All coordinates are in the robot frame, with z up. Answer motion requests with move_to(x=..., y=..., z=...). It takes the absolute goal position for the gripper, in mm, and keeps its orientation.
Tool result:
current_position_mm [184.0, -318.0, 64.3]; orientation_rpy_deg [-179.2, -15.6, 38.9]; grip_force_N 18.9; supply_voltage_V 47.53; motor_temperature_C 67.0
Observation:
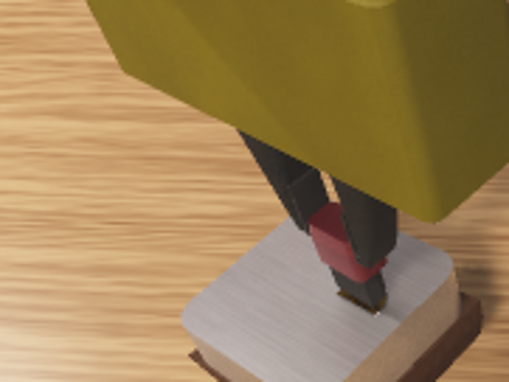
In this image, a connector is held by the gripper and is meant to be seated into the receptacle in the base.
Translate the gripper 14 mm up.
move_to(x=184.0, y=-318.0, z=78.3)
